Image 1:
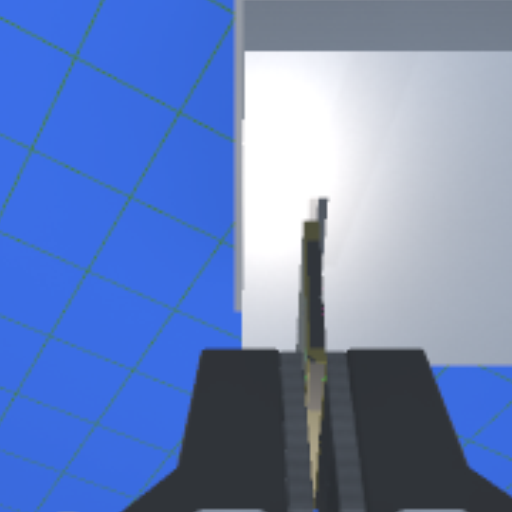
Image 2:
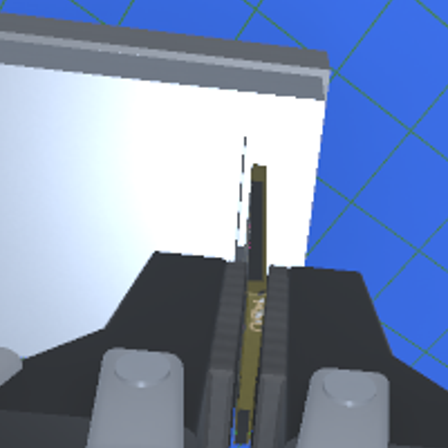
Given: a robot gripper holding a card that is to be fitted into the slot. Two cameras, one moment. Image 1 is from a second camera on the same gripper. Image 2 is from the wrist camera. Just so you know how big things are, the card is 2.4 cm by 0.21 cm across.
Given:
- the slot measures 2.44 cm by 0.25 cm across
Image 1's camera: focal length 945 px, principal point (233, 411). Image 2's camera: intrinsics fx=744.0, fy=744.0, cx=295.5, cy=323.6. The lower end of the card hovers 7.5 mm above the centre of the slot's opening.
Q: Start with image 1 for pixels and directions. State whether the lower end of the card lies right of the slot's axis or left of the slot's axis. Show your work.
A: Leading end at (306, 298), slot at (313, 270)
Gap along the axis ≈ 7.5 mm
Pushed straight in, it lands at (303, 266)
Its miss has a component of 9.4 px left
Scale that way ≈ 6.92 px/mm
Offset = 9.4 / 6.92 = 1.4 mm
=> left
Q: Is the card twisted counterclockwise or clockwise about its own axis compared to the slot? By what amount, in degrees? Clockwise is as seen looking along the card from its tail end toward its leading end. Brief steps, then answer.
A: Across its leading end, its midline runs from (298, 298) to (314, 298)
Matched to the slot, that would run from (298, 298) to (314, 298)
So it's rolled about 0°
=> 0 degrees
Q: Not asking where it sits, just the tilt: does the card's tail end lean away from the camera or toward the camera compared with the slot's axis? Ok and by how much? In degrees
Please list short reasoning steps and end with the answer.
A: Leading end at (306, 298)
30 mm back along its center line: (310, 437)
If it were straight, that would be at (320, 458)
The difference has a component of 20.6 px toward the camera
At about 5.87 px/mm, that's 20.6 / 5.87 = 3.5 mm
Its tail end leans asin(3.5 / 30) = 7° that way, so its leading end points away from the camera
=> toward, 7 degrees
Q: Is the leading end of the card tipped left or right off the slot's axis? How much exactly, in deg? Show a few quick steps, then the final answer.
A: Leading end at (306, 298)
30 mm back along its center line: (310, 437)
If it were straight, that would be at (320, 458)
The difference has a component of 8.0 px left
At about 8.68 px/mm, that's 8.0 / 8.68 = 0.9 mm
Its tail end leans asin(0.9 / 30) = 2° that way, so its leading end points right
=> right, 2 degrees
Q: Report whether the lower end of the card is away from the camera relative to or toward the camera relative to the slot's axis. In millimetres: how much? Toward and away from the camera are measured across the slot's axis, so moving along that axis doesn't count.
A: toward, 0.9 mm
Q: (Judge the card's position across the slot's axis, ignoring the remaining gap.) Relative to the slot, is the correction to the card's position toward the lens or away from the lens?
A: Away from the lens
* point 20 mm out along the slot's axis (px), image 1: (322, 362)
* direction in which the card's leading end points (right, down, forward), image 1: [0.05, -0.62, 0.78]
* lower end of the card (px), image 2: (252, 235)
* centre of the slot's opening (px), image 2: (245, 211)
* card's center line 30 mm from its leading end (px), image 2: (248, 365)
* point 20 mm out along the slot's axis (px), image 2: (237, 268)
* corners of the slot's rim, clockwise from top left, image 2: (243, 135), (260, 137), (247, 279), (232, 277)
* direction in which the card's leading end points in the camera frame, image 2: [-0.03, -0.61, 0.79]
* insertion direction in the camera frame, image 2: [0.00, -0.52, 0.85]
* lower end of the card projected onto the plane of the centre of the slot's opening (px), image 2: (254, 216)
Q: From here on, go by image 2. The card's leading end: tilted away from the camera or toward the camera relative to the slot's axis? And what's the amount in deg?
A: toward, 6 degrees
